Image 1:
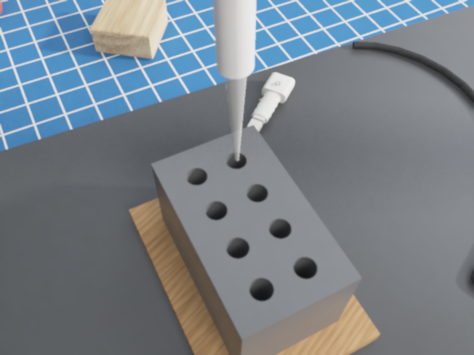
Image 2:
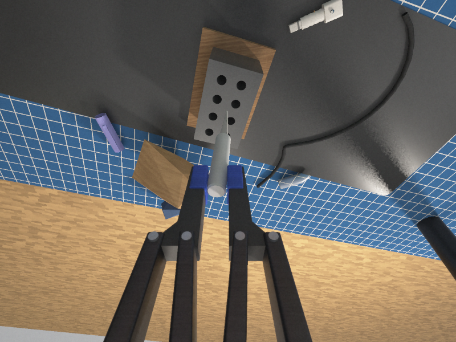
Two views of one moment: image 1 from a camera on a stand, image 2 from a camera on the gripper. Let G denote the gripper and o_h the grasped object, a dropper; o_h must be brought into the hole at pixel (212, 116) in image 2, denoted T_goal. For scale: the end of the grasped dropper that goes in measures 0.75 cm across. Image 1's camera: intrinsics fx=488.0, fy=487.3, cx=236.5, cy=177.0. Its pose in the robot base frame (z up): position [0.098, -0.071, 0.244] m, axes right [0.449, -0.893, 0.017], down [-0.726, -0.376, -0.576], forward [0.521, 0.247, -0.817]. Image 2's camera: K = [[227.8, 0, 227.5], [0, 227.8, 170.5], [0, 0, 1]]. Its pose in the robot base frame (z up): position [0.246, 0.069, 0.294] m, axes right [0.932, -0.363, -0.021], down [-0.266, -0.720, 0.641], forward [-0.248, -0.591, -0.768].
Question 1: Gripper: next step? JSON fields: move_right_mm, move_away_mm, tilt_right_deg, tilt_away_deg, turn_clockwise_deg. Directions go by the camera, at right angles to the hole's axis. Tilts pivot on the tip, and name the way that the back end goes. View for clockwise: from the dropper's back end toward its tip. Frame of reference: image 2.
{"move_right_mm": -13.9, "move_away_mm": 21.5, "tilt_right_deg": 2, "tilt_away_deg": 0, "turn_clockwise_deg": 0}
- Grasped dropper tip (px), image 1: x=236, y=159
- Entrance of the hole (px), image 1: x=237, y=247
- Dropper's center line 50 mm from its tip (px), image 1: x=235, y=67
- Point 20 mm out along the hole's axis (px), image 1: x=238, y=224
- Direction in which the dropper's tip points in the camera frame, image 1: [0.01, 0.56, 0.83]
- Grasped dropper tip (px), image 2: x=227, y=111
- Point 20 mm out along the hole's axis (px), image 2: x=211, y=125
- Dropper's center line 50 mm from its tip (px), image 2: x=223, y=138
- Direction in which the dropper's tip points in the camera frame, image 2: [0.06, -0.64, 0.77]
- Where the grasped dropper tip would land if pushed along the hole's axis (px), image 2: x=227, y=99
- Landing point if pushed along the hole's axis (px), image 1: x=235, y=196
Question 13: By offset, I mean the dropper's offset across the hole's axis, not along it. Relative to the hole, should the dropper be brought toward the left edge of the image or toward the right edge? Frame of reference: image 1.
It should be brought toward the right edge.
